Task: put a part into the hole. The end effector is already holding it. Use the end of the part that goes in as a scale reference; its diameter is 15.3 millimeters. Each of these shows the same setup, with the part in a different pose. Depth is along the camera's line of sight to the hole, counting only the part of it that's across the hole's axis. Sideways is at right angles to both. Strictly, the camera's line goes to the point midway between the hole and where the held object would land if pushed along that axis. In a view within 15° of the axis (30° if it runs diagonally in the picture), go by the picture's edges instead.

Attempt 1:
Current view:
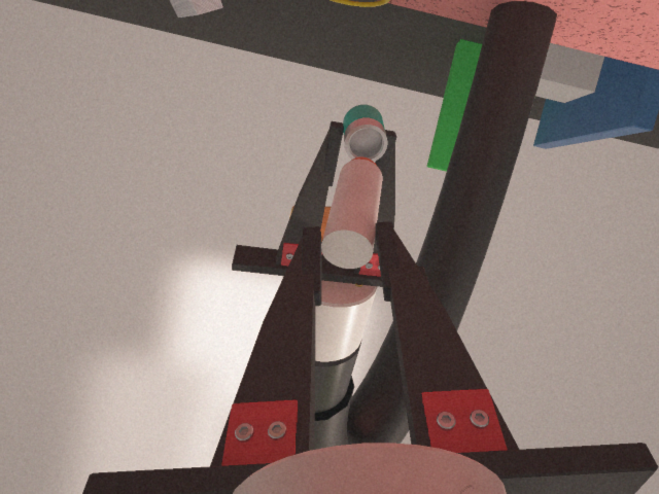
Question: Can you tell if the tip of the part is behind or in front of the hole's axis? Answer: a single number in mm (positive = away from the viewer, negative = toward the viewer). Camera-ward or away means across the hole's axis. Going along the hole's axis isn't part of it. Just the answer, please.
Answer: 2.7
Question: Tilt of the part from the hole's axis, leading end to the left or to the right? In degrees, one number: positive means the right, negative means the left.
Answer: 10
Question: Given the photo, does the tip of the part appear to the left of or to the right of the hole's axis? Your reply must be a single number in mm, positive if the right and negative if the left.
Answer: -3.4
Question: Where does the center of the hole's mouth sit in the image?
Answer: (365, 144)
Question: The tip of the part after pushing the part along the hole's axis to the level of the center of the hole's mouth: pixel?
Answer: (359, 150)
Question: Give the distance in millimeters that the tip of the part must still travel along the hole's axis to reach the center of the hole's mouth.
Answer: 18.9 mm

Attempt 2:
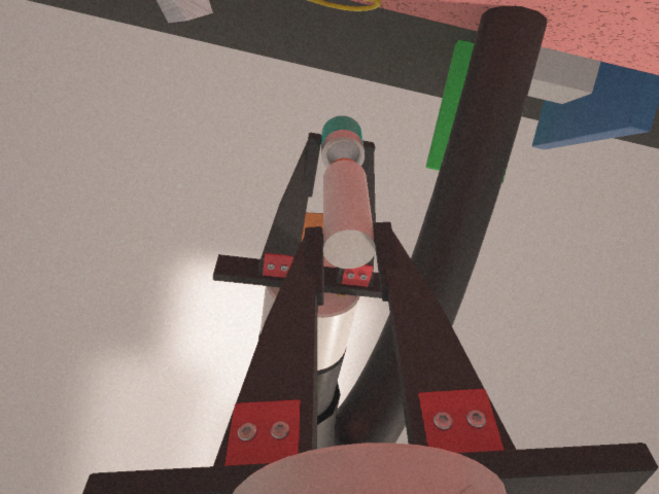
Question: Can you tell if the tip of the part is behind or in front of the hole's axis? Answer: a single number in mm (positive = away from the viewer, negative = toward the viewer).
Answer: 0.0
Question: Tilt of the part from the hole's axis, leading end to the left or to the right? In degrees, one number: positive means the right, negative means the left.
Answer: 0
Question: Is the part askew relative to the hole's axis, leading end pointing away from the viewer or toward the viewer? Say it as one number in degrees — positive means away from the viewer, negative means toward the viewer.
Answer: 0
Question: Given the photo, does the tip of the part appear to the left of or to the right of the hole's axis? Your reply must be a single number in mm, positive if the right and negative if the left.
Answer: 0.0
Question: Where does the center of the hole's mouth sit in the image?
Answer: (343, 156)
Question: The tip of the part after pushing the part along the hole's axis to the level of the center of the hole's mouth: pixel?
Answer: (343, 156)
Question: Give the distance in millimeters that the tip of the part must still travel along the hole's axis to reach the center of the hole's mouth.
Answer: 14.0 mm

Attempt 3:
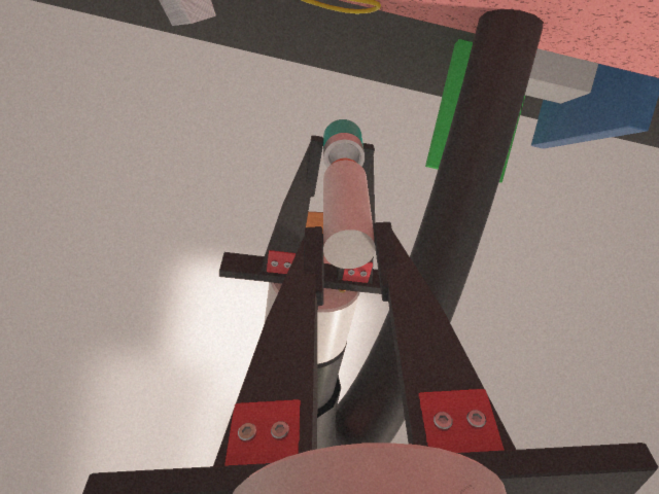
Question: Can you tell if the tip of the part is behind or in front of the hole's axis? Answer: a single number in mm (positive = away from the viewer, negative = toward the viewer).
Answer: -6.5
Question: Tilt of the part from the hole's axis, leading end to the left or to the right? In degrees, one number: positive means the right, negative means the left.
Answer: 0
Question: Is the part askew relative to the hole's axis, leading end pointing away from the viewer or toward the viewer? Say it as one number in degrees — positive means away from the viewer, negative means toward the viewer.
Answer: 0
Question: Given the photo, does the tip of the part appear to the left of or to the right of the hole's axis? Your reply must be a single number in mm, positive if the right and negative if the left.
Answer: -0.3
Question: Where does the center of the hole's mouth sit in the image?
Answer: (344, 158)
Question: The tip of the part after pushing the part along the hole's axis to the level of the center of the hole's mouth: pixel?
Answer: (342, 147)
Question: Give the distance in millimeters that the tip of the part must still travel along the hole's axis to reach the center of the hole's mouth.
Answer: 23.3 mm

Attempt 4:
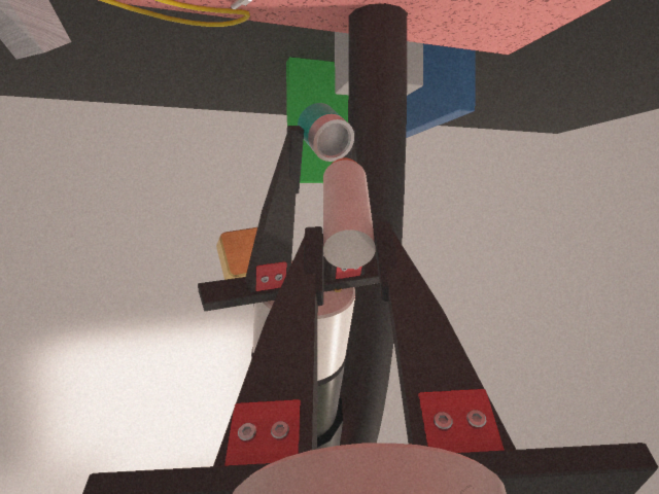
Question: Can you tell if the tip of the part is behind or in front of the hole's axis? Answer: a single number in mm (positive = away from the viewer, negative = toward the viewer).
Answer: 6.7
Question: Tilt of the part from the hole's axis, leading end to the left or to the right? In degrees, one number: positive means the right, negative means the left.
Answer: 19
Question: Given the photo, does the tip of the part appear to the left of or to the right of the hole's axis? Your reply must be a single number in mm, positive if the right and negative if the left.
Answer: -6.3
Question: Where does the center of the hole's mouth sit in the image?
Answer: (334, 141)
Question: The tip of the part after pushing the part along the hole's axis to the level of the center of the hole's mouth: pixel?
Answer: (332, 158)
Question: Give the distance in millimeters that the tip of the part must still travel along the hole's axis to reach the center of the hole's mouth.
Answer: 14.2 mm

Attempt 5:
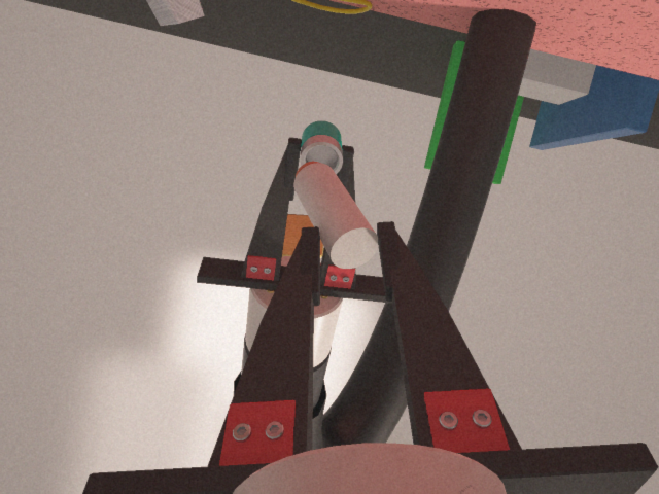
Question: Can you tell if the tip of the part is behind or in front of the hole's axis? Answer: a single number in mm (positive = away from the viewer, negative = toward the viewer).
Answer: -3.1
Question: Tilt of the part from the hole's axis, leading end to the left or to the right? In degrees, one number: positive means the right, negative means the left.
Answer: -19
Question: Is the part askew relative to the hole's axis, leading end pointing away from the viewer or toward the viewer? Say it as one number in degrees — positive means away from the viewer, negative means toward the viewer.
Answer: 1
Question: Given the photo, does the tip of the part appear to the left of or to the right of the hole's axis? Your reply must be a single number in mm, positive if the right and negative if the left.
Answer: -5.1
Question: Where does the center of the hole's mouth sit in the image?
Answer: (321, 161)
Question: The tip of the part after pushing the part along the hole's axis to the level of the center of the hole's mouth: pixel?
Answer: (311, 155)
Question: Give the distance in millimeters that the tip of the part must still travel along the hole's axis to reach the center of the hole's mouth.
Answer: 18.2 mm

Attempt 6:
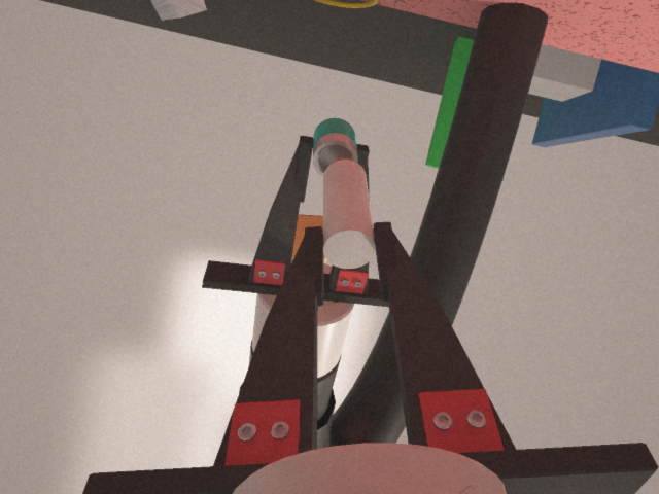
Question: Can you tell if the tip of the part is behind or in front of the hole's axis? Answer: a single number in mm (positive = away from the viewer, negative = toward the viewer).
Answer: 3.0
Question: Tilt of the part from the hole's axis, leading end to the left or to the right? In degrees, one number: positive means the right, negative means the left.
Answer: 0
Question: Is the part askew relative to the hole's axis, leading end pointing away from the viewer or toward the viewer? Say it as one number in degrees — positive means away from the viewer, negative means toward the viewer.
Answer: 0
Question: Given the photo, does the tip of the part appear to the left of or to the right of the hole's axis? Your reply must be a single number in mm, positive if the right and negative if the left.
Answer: 3.8
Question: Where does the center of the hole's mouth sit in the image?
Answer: (335, 160)
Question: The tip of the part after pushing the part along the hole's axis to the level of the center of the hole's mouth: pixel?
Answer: (343, 165)
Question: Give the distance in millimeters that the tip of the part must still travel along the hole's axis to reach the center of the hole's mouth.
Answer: 4.5 mm

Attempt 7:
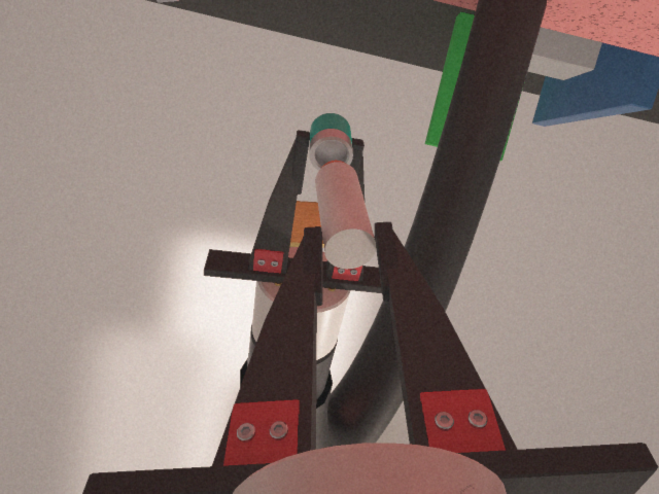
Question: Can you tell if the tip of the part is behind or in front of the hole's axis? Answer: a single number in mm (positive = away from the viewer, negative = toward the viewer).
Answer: 1.8
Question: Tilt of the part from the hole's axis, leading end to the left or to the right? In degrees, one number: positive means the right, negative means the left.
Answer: -5
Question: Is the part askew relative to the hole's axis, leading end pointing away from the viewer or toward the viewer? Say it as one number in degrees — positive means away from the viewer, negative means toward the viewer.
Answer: 4
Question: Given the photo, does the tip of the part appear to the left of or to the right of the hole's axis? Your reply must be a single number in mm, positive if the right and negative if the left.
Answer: 1.6
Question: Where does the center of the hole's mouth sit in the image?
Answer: (331, 155)
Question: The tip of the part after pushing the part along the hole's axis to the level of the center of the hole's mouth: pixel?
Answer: (334, 158)
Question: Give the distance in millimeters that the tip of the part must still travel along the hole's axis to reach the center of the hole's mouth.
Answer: 12.8 mm

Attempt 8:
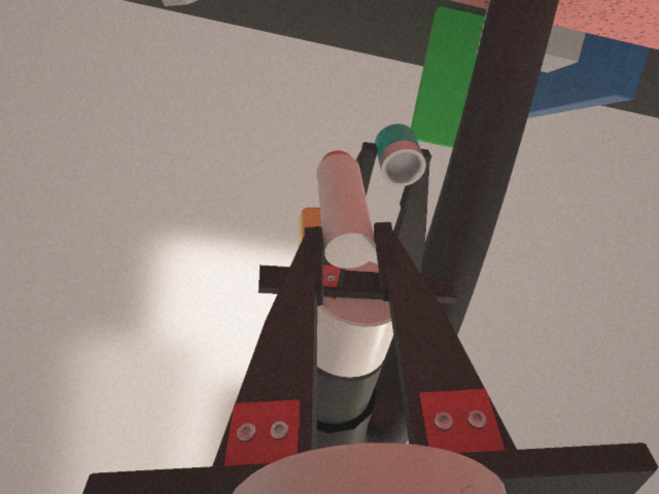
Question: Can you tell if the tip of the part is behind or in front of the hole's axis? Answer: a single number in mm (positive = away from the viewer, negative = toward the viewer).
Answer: -12.2
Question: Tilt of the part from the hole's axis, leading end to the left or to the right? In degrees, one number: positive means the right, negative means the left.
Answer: 0
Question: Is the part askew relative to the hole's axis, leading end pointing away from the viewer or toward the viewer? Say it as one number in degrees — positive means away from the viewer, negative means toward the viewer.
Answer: -2
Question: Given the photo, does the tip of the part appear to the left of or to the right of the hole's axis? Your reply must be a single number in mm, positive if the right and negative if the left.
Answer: -29.8
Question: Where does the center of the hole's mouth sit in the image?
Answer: (403, 168)
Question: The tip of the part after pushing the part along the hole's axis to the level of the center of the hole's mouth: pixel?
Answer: (336, 163)
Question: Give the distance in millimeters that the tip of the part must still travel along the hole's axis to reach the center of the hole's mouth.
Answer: 0.4 mm
